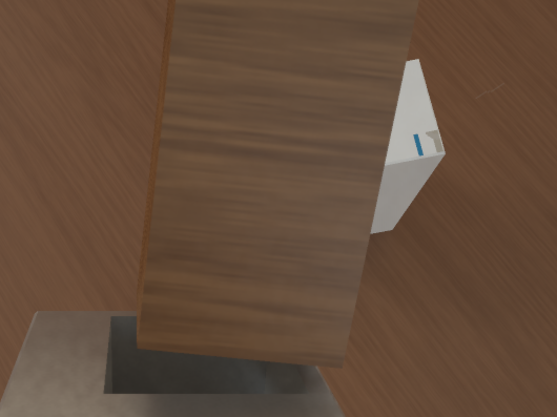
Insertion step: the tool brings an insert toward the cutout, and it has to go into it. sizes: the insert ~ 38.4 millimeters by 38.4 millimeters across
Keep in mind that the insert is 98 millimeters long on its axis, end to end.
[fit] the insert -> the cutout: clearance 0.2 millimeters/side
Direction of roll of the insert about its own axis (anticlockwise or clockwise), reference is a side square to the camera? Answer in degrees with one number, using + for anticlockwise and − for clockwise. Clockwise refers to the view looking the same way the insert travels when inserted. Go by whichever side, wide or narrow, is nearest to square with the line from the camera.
10
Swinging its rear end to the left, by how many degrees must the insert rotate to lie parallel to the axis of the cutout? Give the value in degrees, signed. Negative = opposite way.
5
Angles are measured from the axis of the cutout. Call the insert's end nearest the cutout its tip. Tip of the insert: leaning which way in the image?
Left
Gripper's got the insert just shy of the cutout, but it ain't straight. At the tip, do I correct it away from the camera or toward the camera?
Away
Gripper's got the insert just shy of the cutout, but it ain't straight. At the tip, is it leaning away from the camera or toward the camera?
Toward
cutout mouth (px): (197, 350)
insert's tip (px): (226, 326)
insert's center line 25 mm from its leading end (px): (243, 209)
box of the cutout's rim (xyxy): [103, 316, 309, 394]
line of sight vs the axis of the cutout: 65°
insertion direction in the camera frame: [0.00, 0.93, 0.37]
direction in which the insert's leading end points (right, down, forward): [-0.10, 0.95, 0.29]
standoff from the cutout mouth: 5.6 mm
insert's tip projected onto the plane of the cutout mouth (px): (224, 350)
